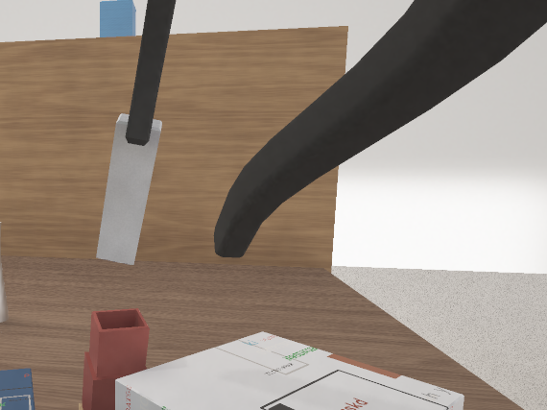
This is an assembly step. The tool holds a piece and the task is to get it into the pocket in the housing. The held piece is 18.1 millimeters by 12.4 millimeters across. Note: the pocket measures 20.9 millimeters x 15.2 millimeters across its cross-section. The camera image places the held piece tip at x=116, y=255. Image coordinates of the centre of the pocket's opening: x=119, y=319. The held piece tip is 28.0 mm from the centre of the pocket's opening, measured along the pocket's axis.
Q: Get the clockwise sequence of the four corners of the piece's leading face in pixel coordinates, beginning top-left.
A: x=101, y=246, x=134, y=253, x=131, y=265, x=98, y=258

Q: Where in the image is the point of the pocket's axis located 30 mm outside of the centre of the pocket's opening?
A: x=124, y=262

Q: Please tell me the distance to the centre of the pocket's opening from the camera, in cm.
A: 22.3 cm

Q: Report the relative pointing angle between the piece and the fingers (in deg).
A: 20.9

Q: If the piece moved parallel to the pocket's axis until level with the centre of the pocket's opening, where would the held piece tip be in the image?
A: x=112, y=306

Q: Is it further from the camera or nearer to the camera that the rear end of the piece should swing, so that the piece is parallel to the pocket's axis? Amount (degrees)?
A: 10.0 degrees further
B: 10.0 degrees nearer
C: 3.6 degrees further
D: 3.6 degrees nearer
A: A

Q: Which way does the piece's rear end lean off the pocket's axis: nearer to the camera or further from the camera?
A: Nearer

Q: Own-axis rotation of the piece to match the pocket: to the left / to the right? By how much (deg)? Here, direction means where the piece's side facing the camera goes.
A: 20.7 degrees right

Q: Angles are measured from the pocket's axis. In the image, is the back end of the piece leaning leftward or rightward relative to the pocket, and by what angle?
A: Rightward, 4.8°

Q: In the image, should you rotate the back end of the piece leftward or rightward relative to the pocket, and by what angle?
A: Leftward, 4.8°

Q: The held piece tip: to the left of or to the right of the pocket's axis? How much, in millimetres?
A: 4 mm left

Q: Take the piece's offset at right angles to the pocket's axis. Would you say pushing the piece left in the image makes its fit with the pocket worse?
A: Yes

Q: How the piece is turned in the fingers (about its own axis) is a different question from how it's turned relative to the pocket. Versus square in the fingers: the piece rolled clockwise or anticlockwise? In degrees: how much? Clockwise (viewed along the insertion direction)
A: 1.8 degrees clockwise

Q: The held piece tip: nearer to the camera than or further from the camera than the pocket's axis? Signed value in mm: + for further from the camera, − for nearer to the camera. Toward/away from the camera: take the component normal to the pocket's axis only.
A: 11

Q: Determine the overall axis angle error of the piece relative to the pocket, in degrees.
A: 11.0
